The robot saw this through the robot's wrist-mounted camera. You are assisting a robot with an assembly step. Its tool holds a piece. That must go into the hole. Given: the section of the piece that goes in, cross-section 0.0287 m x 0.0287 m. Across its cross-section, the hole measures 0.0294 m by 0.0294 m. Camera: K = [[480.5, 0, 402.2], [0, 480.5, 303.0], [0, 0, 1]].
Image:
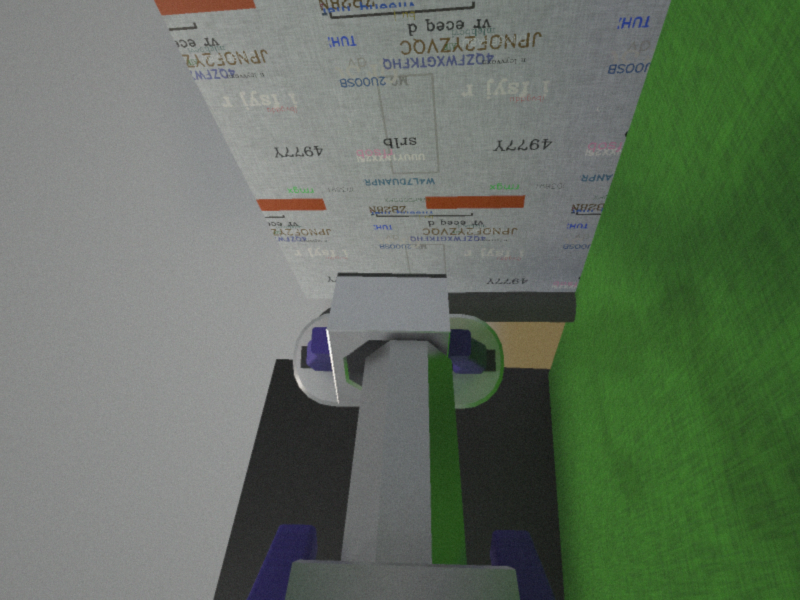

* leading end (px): x=408, y=371
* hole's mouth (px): x=389, y=371
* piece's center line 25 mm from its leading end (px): x=406, y=432
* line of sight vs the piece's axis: 46 degrees
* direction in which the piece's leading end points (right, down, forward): [0.03, -0.62, 0.78]
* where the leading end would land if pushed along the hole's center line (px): x=408, y=366

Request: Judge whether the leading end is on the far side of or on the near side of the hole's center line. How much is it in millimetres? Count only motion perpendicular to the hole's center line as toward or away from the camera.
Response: 2.8 mm to the near side

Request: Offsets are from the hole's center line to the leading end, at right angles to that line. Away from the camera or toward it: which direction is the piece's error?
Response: Toward the camera.

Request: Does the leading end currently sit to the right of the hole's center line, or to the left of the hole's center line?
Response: right

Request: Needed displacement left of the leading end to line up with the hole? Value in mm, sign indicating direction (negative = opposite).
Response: 6.5

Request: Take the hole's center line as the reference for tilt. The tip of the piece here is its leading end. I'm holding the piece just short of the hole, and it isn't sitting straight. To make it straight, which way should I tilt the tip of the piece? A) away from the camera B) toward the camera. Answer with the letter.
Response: B

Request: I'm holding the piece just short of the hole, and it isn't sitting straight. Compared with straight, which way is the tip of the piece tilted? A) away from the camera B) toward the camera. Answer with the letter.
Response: A
